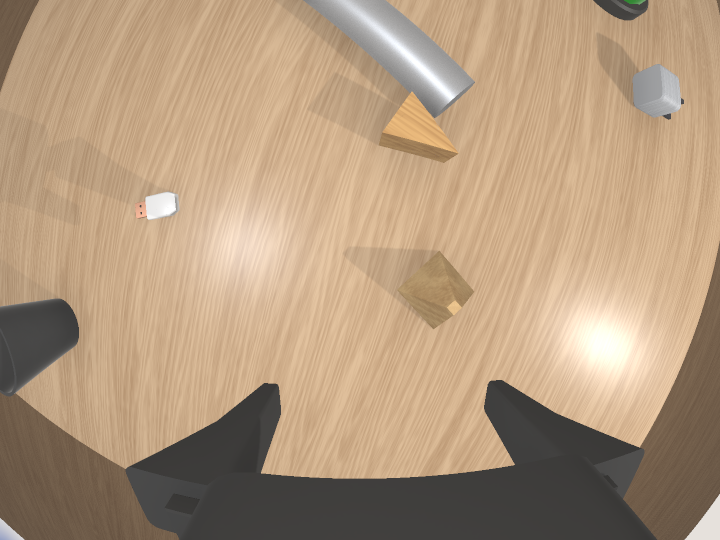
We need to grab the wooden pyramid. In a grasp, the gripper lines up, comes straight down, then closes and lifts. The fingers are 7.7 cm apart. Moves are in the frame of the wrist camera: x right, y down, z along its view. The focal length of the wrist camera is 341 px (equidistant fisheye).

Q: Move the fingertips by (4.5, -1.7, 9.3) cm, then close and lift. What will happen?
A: It slips out as the fingers close.

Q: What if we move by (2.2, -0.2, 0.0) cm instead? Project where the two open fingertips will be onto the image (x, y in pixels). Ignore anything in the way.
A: (338, 395) and (535, 384)

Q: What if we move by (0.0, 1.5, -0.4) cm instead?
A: (280, 439) and (484, 434)

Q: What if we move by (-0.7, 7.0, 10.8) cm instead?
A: (309, 432) and (416, 432)

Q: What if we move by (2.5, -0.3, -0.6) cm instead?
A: (348, 400) and (551, 387)
